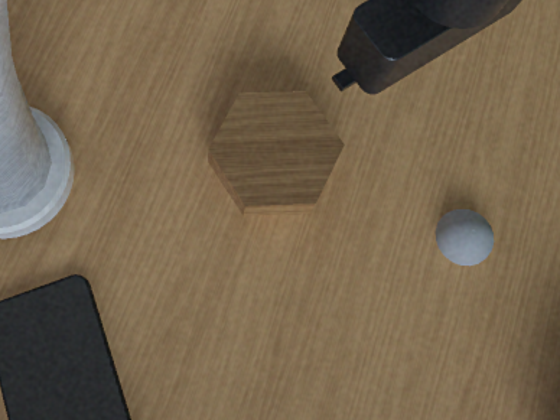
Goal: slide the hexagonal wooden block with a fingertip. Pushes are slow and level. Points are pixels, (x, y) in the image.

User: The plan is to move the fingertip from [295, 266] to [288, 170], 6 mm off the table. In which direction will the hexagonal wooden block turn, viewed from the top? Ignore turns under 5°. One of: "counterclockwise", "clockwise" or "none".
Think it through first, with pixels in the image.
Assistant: In the image, it goes mostly up.
The center of mass is at [274, 153].
The push's line passes right of the center of mass.
Pushing up, right of the center of mass, turns it counterclockwise.
Answer: counterclockwise
